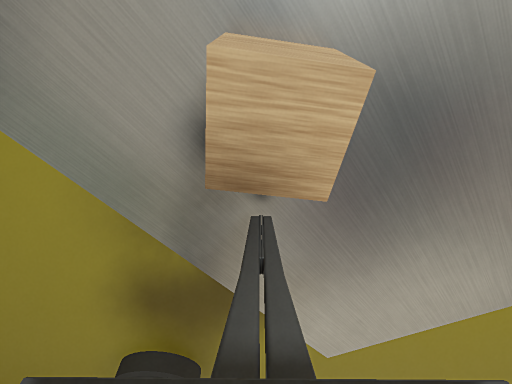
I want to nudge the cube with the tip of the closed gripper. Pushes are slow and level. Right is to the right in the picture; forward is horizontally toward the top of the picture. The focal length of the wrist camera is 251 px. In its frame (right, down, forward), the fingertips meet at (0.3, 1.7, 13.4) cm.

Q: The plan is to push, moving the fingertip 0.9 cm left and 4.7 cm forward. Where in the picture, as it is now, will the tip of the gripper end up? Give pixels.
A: (242, 140)

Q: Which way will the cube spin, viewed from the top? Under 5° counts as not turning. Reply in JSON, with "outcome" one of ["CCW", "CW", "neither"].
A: {"outcome": "CW"}

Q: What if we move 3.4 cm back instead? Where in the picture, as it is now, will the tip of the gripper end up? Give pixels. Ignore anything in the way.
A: (259, 264)

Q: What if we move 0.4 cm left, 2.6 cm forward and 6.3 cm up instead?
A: (248, 314)
